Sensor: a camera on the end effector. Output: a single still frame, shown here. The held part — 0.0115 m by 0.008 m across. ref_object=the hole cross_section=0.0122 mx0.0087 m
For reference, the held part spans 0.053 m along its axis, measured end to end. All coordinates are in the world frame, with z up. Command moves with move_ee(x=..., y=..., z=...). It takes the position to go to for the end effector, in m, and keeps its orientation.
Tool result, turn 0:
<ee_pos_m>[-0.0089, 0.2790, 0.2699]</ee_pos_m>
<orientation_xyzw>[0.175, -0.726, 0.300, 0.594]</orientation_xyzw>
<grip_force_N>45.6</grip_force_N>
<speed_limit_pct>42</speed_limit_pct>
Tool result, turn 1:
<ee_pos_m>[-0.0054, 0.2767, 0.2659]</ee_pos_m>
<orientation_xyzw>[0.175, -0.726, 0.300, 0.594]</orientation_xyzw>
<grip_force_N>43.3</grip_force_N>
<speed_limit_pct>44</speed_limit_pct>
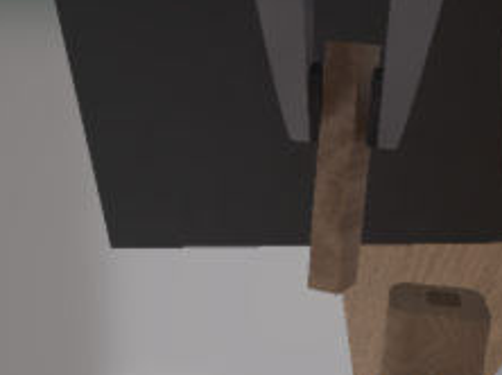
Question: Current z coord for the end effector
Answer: 0.2659 m

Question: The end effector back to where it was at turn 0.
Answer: move_ee(x=-0.0089, y=0.2790, z=0.2699)

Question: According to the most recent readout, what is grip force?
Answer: 43.3 N
